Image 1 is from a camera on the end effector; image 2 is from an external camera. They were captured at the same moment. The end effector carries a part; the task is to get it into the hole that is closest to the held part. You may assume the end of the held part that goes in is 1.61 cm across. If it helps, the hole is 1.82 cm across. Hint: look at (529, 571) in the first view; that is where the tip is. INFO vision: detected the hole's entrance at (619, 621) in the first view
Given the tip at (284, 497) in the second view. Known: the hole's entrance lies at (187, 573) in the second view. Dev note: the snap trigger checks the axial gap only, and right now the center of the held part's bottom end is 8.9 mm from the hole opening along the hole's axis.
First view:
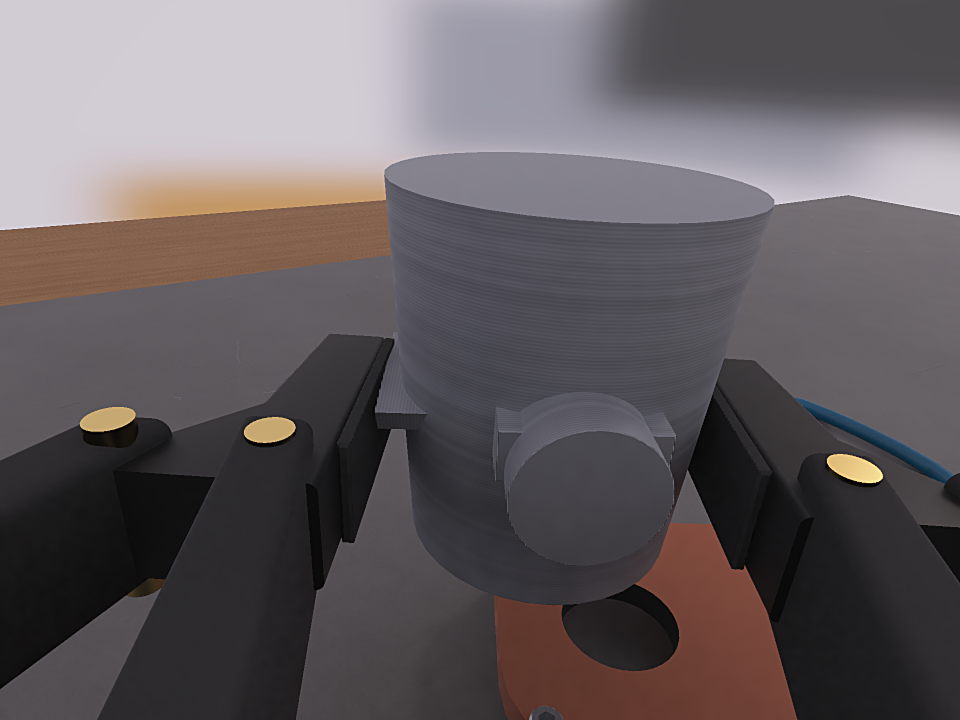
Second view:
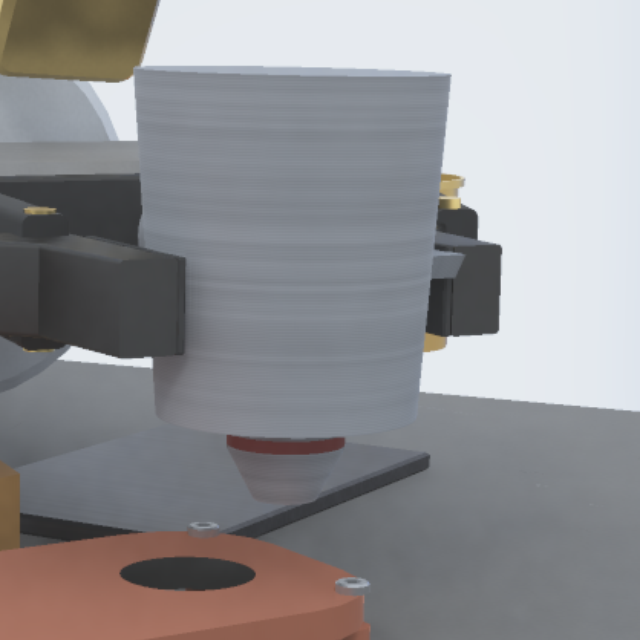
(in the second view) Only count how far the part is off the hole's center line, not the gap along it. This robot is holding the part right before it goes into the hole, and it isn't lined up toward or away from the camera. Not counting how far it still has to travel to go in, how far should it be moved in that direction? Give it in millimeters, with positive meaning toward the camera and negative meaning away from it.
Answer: +7 mm
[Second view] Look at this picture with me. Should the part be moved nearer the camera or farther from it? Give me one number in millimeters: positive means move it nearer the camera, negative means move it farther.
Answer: +7 mm
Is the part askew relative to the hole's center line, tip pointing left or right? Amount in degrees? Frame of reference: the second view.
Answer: 0°
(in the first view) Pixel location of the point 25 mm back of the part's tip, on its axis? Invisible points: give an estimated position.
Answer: (545, 430)
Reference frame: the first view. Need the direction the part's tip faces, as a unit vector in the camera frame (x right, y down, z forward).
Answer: [-0.05, 0.90, 0.43]
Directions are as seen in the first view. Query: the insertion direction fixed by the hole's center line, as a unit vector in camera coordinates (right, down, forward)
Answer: [-0.05, 0.91, 0.42]
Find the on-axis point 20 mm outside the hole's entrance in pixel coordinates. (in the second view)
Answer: (190, 426)
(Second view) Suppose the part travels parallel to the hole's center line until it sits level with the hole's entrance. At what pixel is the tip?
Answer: (283, 561)
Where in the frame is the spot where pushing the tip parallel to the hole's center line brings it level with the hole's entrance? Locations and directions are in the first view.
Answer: (525, 614)
